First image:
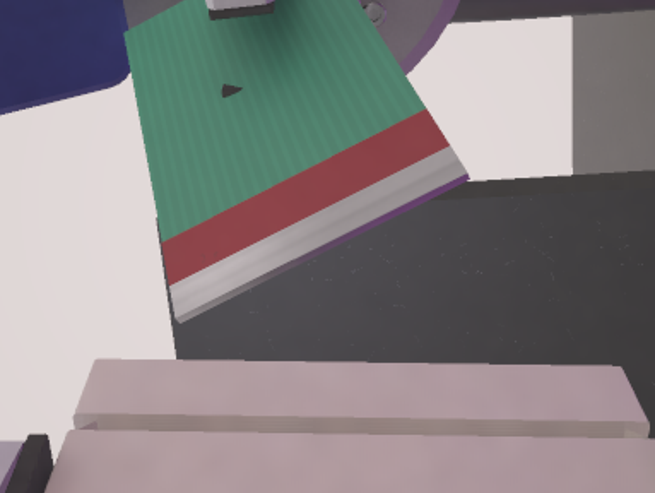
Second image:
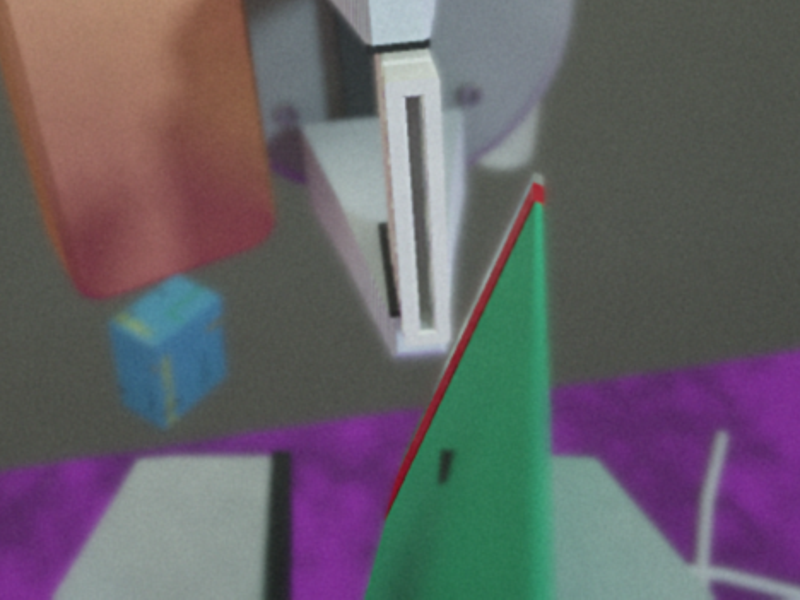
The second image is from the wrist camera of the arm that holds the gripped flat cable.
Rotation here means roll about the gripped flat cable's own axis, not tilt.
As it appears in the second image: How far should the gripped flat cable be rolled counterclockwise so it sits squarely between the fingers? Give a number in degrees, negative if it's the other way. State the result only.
+20
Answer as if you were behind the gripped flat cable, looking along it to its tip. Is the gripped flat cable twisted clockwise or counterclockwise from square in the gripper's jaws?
clockwise
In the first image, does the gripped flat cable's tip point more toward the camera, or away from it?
toward
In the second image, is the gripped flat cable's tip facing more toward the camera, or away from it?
away
